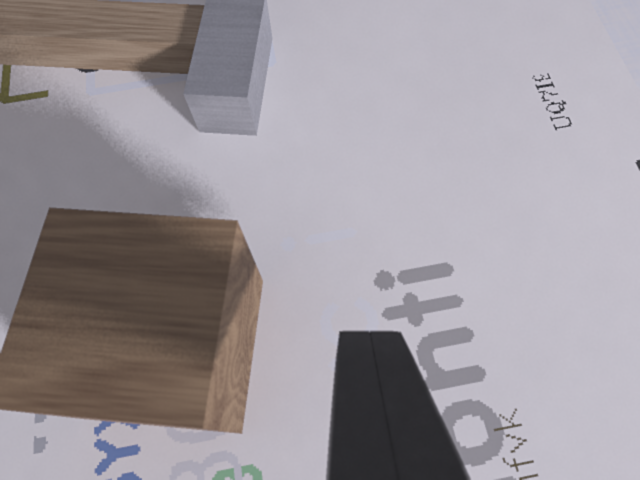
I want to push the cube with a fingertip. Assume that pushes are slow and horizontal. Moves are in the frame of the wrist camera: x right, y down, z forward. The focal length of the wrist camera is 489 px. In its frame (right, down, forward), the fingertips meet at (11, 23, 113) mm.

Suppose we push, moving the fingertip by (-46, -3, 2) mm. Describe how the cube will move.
It slides along with almost no turn.
